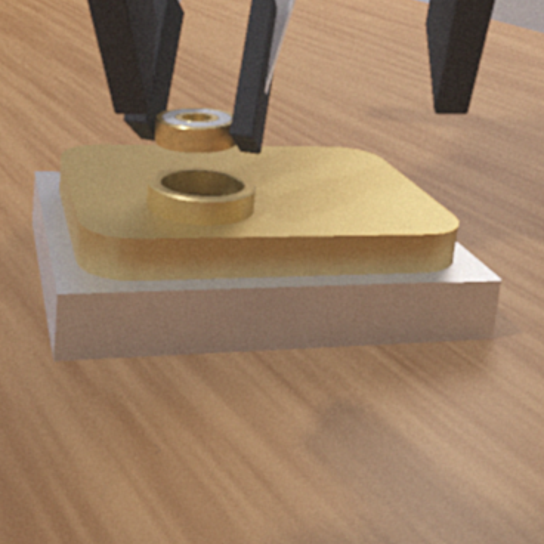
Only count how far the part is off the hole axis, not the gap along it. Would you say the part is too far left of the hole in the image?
Yes
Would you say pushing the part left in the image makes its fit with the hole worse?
Yes
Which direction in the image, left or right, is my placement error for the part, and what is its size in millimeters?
Left, 2.3 mm
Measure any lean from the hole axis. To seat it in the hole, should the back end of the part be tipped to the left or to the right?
right
